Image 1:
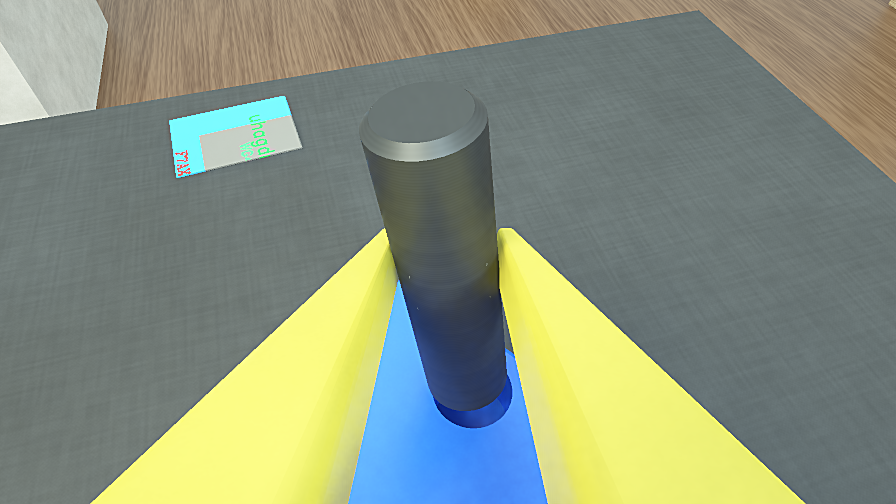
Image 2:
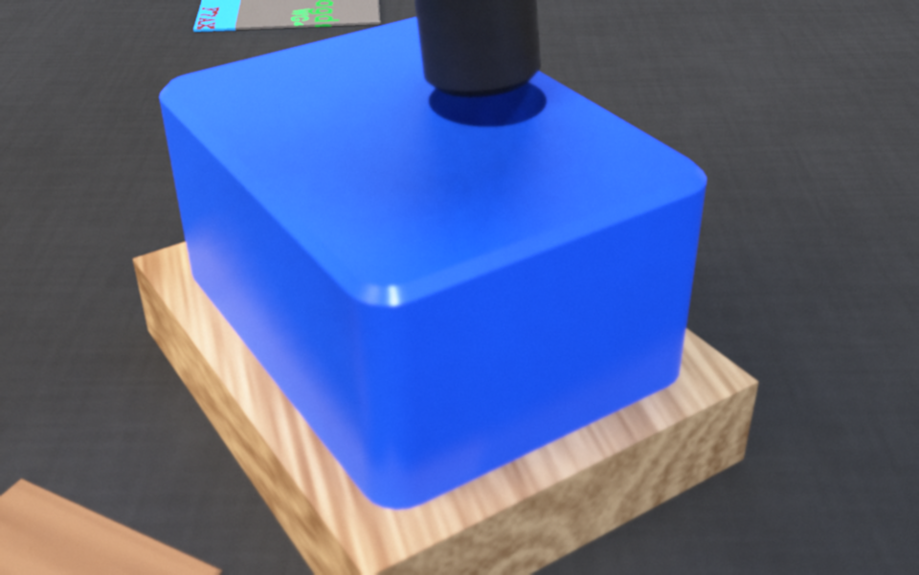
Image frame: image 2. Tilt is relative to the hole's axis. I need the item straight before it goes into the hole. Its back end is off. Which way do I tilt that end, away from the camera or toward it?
Toward the camera.
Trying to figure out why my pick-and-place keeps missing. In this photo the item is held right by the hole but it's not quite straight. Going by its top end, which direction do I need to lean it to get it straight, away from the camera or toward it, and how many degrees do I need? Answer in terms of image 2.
Toward the camera, 5°
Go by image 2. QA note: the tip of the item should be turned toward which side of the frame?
Left
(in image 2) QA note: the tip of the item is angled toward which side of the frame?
Right
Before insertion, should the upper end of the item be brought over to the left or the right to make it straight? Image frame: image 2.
right
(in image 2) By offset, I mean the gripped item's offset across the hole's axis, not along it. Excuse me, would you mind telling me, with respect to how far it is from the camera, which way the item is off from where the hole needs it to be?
Too far from the camera
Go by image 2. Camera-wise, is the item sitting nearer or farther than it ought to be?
farther
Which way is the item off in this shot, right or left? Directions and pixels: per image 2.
It's off to the left.
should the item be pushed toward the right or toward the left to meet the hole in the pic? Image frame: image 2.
toward the right
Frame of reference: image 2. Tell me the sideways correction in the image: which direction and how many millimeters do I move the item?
Right, 0.8 mm
